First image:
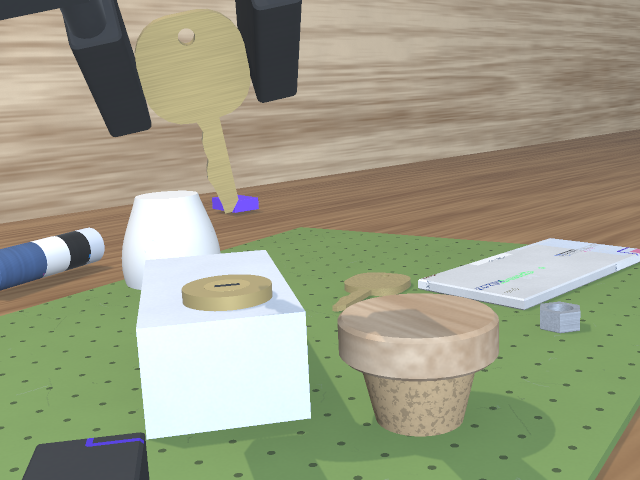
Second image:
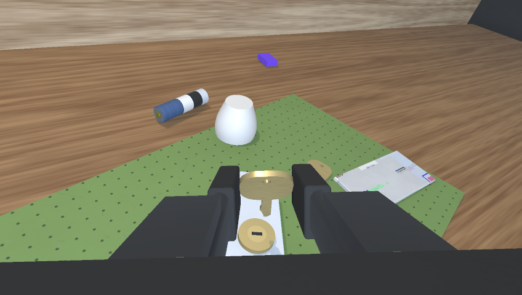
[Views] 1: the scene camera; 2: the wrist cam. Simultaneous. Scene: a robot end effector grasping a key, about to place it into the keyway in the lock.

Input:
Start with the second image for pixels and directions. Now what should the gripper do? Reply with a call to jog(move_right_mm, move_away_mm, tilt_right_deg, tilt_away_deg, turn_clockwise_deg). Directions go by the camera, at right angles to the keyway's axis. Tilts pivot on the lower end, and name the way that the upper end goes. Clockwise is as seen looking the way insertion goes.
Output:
jog(-1.8, -0.1, 5, 19, 1)
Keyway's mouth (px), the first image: (226, 285)
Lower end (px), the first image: (228, 211)
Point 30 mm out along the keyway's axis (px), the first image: (218, 174)
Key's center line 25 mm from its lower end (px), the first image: (207, 122)
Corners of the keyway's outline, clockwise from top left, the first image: (213, 285), (239, 282), (240, 285), (214, 287)
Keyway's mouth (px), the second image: (256, 233)
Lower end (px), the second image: (265, 215)
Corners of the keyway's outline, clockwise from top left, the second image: (251, 231), (262, 232), (262, 235), (251, 234)
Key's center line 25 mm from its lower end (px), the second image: (265, 198)
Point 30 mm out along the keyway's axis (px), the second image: (265, 203)
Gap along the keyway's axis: 20 mm
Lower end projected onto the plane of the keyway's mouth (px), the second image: (259, 234)
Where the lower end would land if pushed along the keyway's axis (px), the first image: (233, 284)

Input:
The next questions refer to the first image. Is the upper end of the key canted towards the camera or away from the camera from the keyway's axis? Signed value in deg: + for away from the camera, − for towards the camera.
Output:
-18

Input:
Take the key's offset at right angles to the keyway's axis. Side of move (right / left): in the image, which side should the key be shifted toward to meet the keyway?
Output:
Left

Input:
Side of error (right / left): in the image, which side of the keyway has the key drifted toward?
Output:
Right

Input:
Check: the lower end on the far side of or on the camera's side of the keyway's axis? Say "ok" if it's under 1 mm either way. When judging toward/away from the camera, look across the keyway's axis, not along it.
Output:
ok
